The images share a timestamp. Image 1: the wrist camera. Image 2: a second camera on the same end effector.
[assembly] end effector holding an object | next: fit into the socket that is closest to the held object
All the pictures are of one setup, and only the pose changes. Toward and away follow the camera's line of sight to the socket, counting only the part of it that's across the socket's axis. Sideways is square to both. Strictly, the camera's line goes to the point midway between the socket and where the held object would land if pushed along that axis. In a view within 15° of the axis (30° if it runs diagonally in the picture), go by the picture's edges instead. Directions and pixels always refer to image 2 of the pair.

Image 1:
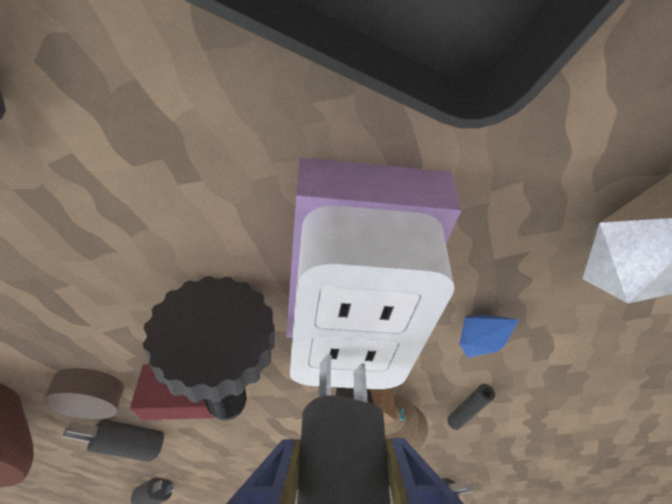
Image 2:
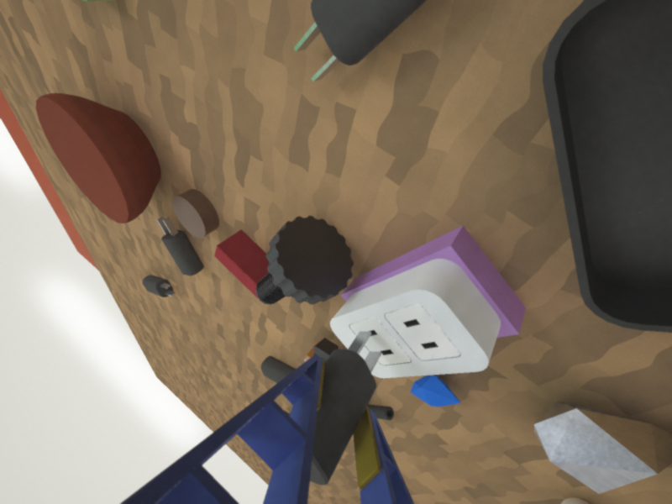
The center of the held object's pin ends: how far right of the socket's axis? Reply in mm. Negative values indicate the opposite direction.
-3.3

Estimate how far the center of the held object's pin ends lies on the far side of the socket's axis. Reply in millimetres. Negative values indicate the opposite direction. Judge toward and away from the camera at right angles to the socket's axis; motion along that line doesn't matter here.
-0.6

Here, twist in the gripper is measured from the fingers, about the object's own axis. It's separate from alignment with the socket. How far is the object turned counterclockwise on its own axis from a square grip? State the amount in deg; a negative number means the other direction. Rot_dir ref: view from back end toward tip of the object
-25.3

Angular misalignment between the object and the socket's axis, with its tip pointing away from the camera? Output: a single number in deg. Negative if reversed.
6.2

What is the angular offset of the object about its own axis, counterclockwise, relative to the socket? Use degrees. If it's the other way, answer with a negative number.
-17.6
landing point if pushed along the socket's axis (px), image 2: (373, 338)

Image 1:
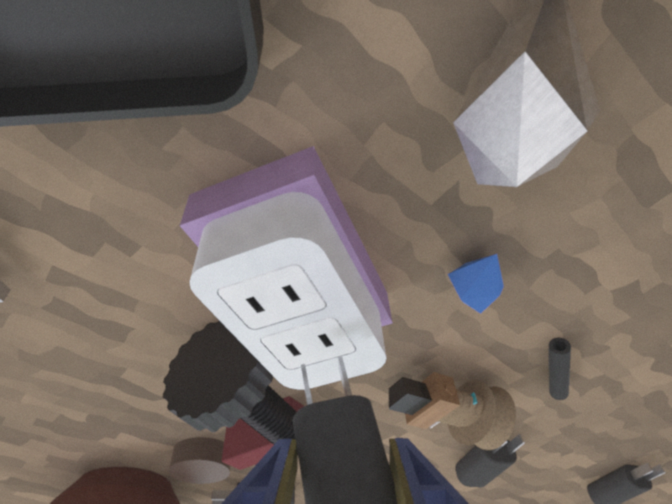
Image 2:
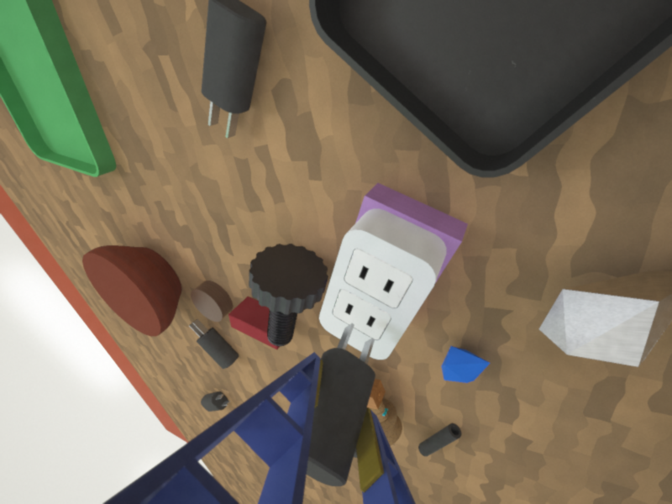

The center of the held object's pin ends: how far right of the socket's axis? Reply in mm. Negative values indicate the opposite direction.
4.5

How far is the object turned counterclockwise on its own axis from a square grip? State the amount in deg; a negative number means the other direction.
0.0

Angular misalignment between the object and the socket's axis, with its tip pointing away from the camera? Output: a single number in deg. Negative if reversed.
-2.5

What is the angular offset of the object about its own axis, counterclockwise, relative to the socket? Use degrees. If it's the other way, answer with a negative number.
-21.3
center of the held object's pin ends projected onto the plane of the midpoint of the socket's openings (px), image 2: (367, 320)

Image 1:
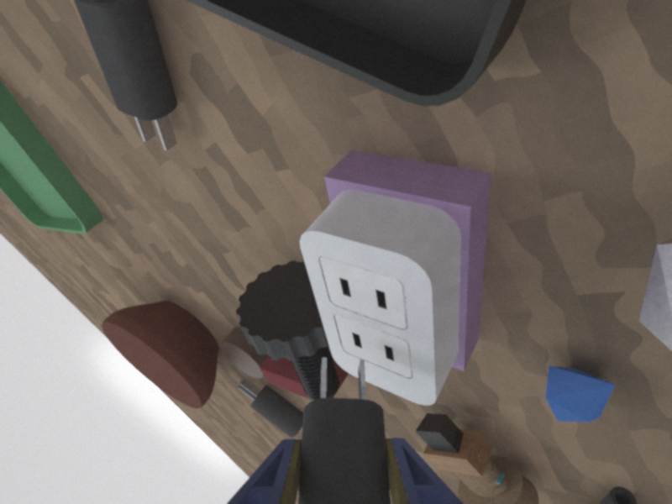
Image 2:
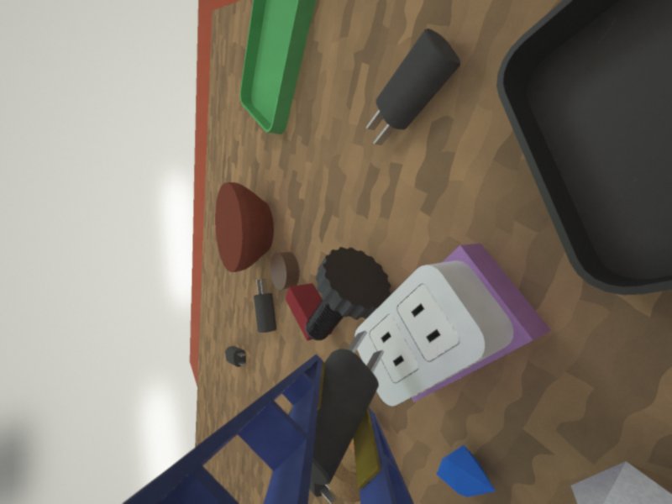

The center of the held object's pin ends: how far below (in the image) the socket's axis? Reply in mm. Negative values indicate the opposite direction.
-6.1

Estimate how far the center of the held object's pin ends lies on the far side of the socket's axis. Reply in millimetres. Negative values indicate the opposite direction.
1.3

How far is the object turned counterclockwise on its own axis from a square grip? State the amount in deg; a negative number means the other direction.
-5.7

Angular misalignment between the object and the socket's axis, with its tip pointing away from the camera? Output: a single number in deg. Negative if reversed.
6.6

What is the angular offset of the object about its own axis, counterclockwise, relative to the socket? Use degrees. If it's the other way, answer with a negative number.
-14.6
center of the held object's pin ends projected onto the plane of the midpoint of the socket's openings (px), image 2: (386, 337)
